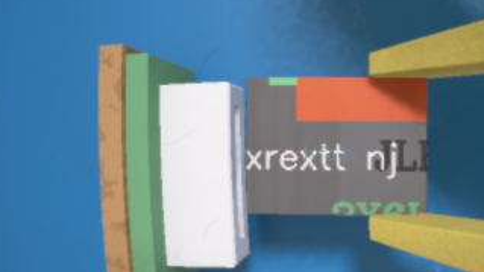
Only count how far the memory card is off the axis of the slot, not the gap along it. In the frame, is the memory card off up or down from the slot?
up
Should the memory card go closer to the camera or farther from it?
Farther
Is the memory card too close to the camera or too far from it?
Too close
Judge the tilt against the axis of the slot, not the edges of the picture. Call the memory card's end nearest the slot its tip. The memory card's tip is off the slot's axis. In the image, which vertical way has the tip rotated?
Up
